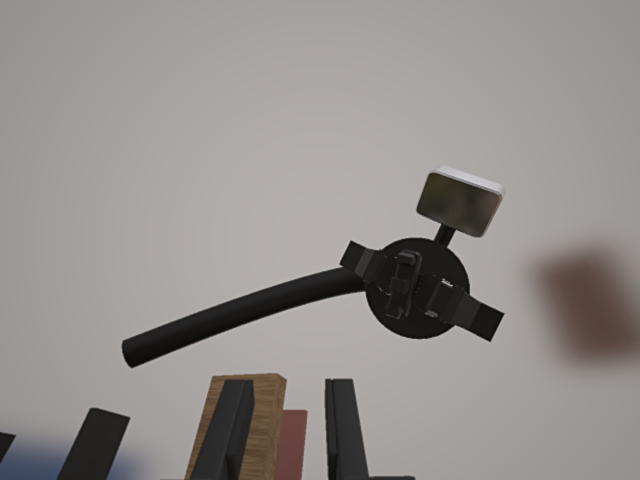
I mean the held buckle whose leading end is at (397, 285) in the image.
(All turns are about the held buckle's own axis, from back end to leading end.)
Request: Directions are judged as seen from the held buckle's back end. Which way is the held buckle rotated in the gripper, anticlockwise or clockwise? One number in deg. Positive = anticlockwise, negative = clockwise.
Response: -12

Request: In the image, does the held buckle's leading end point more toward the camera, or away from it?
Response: Toward

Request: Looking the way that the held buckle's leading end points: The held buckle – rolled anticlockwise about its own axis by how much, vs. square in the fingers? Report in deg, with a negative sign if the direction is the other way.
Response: -12
